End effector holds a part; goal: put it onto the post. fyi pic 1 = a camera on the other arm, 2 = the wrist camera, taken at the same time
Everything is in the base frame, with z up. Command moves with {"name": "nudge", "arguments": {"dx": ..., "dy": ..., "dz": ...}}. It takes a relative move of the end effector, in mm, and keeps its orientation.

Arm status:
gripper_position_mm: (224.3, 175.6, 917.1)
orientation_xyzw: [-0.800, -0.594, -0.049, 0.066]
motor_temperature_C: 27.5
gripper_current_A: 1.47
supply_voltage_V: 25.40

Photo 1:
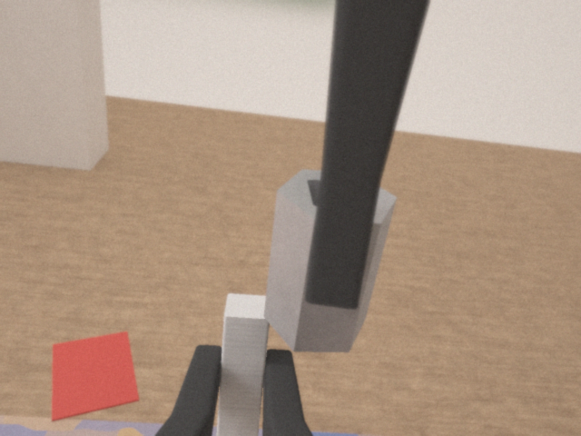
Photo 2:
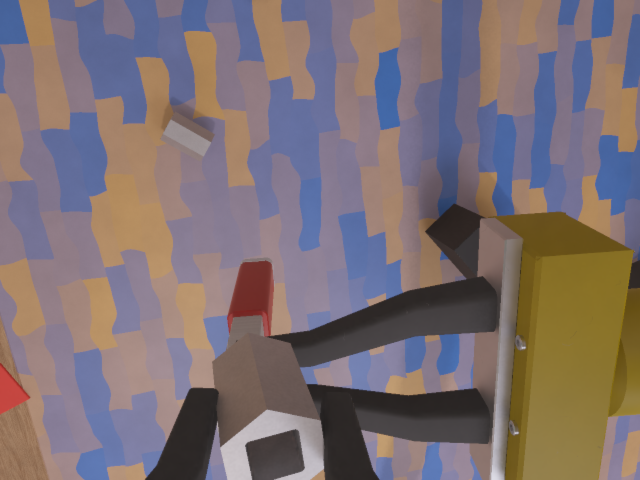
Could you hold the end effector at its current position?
{"name": "nudge", "arguments": {"dx": 0.0, "dy": 0.0, "dz": 0.0}}
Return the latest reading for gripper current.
1.47 A
